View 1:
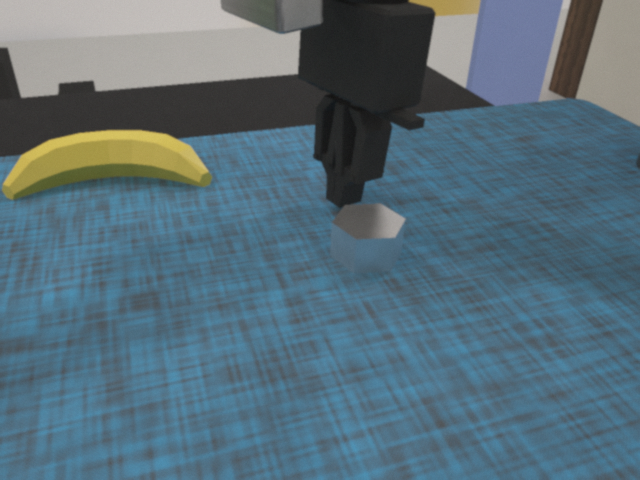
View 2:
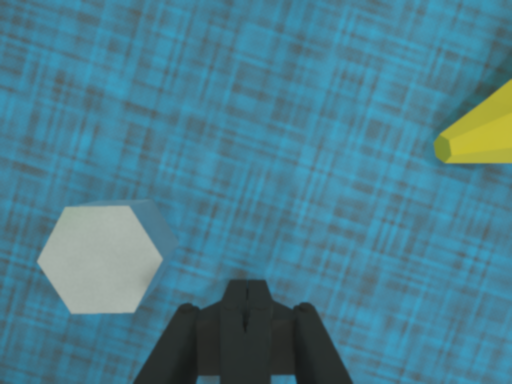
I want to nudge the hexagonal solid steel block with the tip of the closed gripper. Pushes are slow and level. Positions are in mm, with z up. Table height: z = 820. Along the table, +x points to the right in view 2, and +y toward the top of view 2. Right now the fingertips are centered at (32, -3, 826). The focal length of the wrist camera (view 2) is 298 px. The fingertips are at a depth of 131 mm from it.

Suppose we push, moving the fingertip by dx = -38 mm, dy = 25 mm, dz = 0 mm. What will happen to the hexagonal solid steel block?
It slides, and turns counterclockwise by about 25° (seen from above).
